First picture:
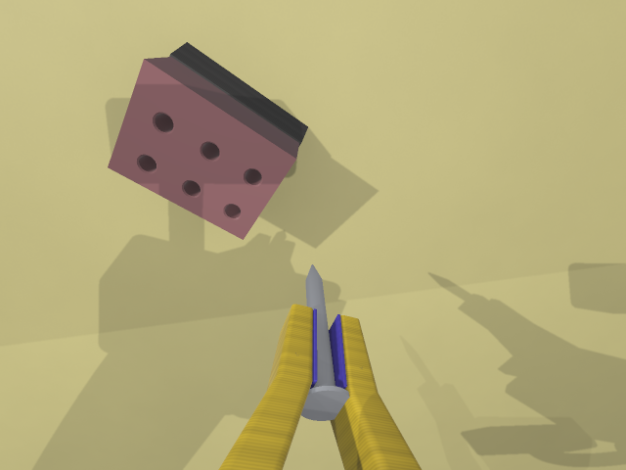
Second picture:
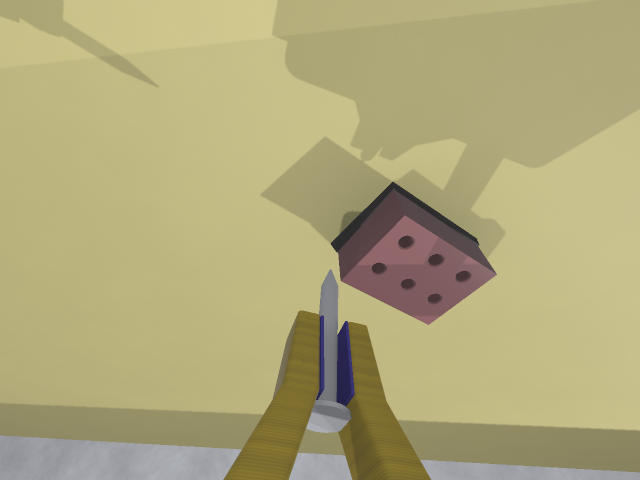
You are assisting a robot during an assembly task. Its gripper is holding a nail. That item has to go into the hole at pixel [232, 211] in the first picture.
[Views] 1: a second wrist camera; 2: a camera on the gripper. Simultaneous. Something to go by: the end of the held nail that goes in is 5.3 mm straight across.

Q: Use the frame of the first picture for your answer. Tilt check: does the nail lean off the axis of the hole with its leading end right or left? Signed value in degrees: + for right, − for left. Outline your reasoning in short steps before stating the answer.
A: Leading end at (312, 265)
30 mm back along its center line: (319, 338)
If it were straight, that would be at (311, 337)
The difference has a component of 8.1 px right
At about 3.85 px/mm, that's 8.1 / 3.85 = 2.1 mm
Its back end leans asin(2.1 / 30) = 4° that way, so its leading end points left
Answer: -4
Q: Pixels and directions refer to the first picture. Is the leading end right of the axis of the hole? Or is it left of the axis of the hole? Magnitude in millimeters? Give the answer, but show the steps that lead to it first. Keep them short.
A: Leading end at (312, 265), hole at (232, 211)
Gap along the axis ≈ 24.6 mm
Pushed straight in, it lands at (313, 228)
Its miss has a component of 82.2 px right
Scale that way ≈ 2.53 px/mm
Offset = 82.2 / 2.53 = 32.5 mm
Answer: right, 32.5 mm
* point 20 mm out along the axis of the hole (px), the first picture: (218, 239)
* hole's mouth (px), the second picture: (406, 242)
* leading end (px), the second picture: (330, 270)
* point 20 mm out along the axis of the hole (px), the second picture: (418, 276)
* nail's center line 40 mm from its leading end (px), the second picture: (325, 386)
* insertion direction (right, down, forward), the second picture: [-0.01, -0.60, 0.80]
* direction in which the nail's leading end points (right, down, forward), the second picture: [0.06, -0.58, 0.81]
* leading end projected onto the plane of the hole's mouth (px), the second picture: (328, 228)
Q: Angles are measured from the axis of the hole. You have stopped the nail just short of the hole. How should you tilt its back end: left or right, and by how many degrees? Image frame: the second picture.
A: Right, 3°
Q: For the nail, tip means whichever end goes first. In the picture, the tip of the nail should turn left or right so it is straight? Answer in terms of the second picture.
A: left
